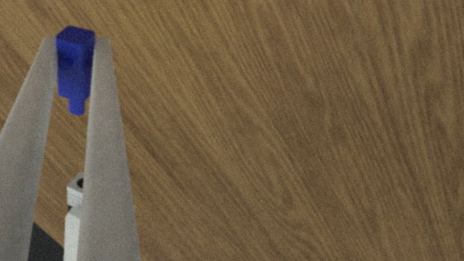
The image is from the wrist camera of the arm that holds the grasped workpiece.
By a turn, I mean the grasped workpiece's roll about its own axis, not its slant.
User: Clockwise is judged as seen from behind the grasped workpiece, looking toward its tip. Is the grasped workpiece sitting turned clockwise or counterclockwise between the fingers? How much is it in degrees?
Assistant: clockwise, 24°

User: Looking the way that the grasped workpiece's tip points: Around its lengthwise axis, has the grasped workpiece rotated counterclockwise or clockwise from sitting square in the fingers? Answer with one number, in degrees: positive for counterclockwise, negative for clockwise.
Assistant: -24
